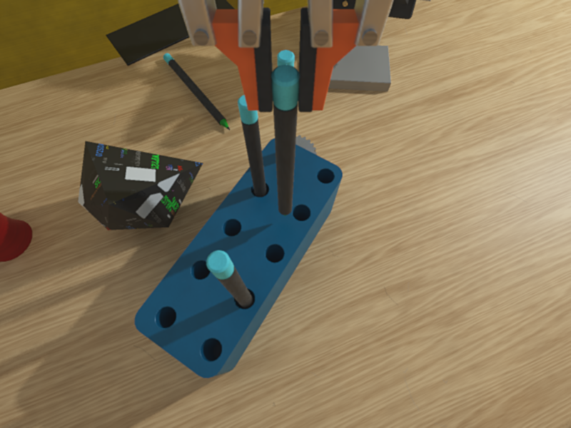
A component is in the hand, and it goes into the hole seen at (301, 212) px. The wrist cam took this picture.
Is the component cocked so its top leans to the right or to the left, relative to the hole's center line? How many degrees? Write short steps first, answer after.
Lower end at (285, 215)
50 mm back along its center line: (285, 188)
If it were straight, that would be at (285, 184)
The difference has a component of 0.3 px to the right
At about 1.57 px/mm, that's 0.3 / 1.57 = 0.2 mm
Its top leans asin(0.2 / 50) = 0° that way
Final answer: 0°

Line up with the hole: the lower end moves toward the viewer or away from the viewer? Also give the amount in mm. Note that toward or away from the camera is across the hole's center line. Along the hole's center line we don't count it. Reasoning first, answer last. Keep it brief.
Lower end at (285, 215), hole at (301, 212)
Gap along the axis ≈ 6.9 mm
Pushed straight in, it lands at (285, 218)
Its miss has a component of 7.2 px toward the viewer
Scale that way ≈ 1.14 px/mm
Offset = 7.2 / 1.14 = 6.3 mm
Final answer: Away, 6.3 mm

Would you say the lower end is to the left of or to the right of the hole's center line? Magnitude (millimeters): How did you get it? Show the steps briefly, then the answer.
Lower end at (285, 215), hole at (301, 212)
Gap along the axis ≈ 6.9 mm
Pushed straight in, it lands at (285, 218)
Its miss has a component of 16.0 px to the left
Scale that way ≈ 1.25 px/mm
Offset = 16.0 / 1.25 = 12.8 mm
Final answer: Left, 12.8 mm

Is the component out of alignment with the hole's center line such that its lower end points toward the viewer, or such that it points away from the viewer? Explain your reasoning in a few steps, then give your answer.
Lower end at (285, 215)
50 mm back along its center line: (285, 188)
If it were straight, that would be at (285, 184)
The difference has a component of 3.8 px toward the viewer
At about 1.39 px/mm, that's 3.8 / 1.39 = 2.7 mm
Its top leans asin(2.7 / 50) = 3° that way, so its lower end points away from the viewer
Final answer: Away
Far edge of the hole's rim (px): (301, 204)
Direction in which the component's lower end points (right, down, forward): [0.00, 0.35, 0.94]
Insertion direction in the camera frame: [0.00, 0.40, 0.92]
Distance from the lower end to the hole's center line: 14.3 mm
